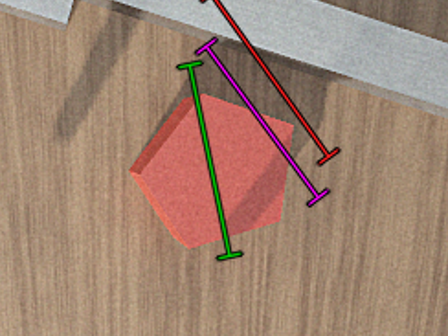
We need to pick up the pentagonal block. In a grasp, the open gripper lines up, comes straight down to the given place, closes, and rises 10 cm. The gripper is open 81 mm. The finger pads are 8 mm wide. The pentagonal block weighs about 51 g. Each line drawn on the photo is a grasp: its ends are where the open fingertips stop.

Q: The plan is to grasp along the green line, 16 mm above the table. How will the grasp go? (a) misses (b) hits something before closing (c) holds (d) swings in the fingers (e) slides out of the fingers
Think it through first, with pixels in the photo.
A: Open fingertips: (189, 65) and (229, 256)
Way in: clear.
The fingers overlap it by 7 mm from their tips.
Width at the pads: 57 mm
Once gripped, the pads press on it head-on.
Weight: about 51 g
Center of mass: (209, 172), 2 mm horizontally from the middle of where it's gripped
The pads can hold that.
Answer: c
